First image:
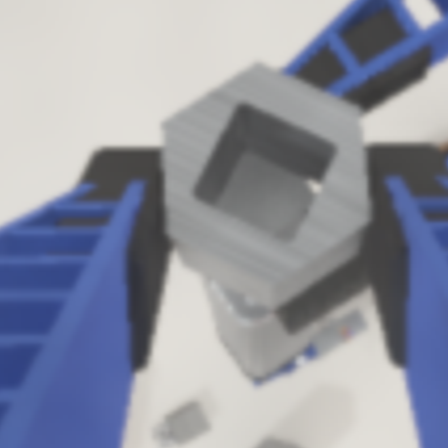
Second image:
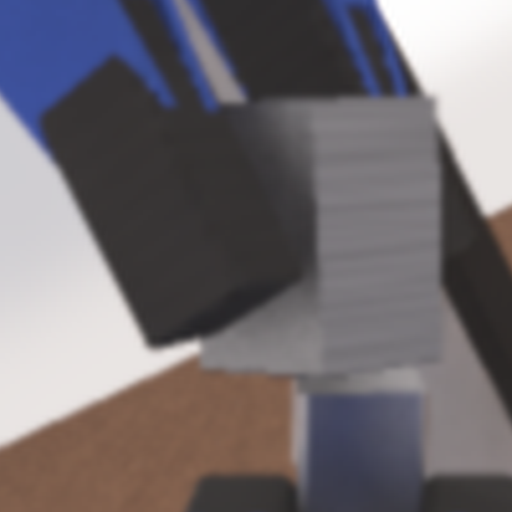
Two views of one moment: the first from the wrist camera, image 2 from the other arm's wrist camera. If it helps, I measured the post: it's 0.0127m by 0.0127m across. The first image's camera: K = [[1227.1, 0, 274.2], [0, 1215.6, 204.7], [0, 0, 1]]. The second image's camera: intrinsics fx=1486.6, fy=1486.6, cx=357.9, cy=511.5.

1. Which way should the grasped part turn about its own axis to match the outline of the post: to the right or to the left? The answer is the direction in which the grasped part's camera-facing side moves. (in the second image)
Left
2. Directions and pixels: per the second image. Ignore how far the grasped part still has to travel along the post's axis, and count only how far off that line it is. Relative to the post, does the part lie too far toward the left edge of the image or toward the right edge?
It lies too far toward the left edge.
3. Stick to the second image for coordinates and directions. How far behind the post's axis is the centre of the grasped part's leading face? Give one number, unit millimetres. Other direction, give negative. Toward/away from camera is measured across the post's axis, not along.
1
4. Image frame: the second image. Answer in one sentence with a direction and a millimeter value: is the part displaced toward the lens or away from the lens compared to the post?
It is displaced 1 mm away from the lens.
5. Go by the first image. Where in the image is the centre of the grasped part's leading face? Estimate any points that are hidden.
(266, 212)
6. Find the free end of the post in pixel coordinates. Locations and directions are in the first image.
(257, 190)
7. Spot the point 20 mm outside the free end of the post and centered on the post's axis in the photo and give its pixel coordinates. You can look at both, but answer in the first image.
(255, 149)
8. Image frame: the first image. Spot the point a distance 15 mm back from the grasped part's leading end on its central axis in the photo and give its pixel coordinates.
(265, 189)
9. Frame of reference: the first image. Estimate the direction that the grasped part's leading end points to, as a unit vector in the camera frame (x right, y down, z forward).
[0.00, 0.20, 0.98]
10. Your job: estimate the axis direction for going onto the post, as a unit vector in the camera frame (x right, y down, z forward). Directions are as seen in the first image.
[0.00, 0.24, 0.97]
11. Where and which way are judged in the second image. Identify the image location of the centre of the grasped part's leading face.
(321, 355)
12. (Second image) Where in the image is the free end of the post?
(358, 379)
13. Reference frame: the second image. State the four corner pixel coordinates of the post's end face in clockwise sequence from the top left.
(294, 368), (415, 366), (428, 392), (297, 393)
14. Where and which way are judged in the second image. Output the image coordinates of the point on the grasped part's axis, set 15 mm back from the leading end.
(315, 204)
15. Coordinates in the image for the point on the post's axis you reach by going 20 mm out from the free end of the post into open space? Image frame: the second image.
(359, 177)
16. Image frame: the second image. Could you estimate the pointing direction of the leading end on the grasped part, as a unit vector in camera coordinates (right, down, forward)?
[0.03, 0.96, 0.27]
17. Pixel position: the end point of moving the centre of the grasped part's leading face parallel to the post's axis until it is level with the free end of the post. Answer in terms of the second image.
(321, 377)
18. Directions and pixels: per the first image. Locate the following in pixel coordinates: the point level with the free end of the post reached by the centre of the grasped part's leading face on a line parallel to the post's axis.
(266, 216)
